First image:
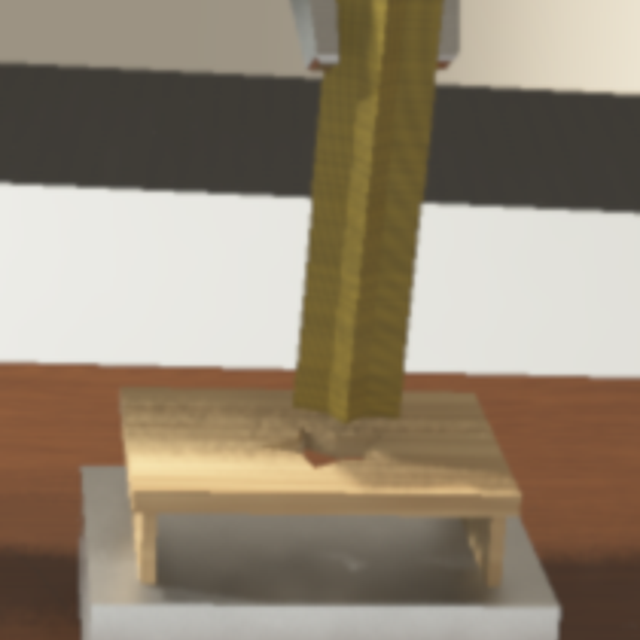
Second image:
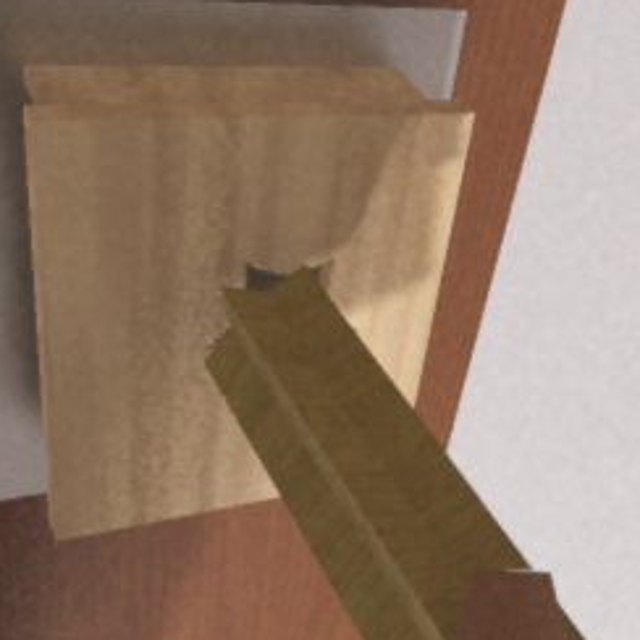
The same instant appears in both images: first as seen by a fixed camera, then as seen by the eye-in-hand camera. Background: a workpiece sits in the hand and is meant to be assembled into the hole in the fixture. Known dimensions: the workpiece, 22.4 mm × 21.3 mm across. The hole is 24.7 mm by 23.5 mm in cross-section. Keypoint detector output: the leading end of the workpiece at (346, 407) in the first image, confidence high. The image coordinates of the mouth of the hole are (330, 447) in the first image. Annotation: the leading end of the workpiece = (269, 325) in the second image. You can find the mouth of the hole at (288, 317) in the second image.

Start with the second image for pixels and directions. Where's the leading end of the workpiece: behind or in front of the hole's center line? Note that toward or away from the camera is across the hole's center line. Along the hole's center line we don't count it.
in front

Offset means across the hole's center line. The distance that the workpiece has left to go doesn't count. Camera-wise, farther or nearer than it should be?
Nearer

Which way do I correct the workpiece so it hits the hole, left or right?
right

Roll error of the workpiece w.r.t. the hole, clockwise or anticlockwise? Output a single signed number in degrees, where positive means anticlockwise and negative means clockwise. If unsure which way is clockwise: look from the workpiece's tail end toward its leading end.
10

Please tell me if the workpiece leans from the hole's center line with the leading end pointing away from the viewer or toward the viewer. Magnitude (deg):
3° away

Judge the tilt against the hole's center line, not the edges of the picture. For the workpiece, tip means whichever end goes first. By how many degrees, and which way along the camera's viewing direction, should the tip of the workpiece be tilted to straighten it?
3° toward the camera
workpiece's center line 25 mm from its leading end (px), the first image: (358, 291)
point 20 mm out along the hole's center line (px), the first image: (334, 354)
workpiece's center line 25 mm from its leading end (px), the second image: (330, 417)
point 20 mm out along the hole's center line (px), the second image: (335, 389)
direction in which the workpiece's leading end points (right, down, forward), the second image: [-0.50, -0.61, 0.61]
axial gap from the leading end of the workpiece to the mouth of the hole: 6.6 mm
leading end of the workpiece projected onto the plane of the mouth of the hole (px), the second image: (255, 302)
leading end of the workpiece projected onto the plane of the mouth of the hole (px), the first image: (344, 438)

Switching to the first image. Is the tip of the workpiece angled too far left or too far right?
Too far left

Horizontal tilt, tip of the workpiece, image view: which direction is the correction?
Right
